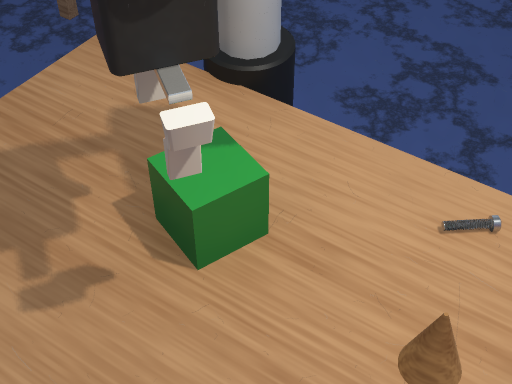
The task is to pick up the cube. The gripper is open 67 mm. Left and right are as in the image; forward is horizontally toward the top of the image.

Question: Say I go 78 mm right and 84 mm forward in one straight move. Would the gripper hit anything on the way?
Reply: No.
